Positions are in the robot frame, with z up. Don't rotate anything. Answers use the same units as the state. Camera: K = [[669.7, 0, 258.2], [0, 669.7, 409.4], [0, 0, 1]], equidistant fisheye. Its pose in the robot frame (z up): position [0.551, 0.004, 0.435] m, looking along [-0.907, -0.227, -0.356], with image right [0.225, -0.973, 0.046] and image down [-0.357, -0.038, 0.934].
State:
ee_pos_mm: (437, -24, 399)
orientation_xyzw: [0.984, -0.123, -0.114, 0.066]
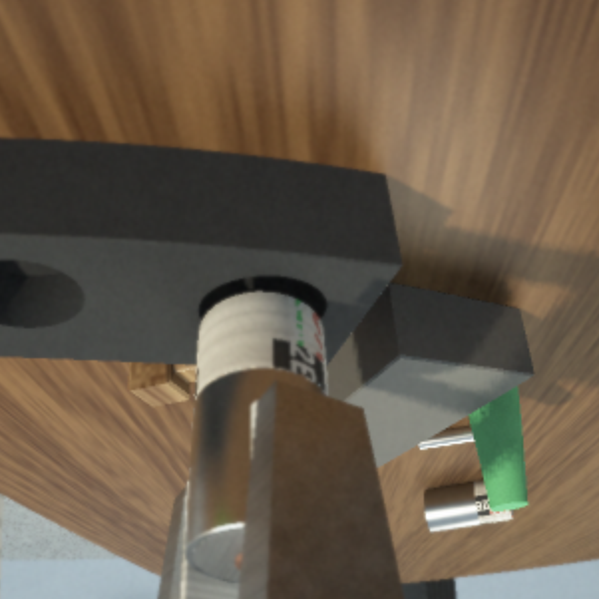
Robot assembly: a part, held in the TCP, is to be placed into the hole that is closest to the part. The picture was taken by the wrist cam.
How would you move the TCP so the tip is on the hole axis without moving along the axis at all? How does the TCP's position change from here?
(5, 1, 0)
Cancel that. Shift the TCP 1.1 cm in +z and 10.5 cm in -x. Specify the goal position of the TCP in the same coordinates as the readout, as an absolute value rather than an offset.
(332, -24, 410)
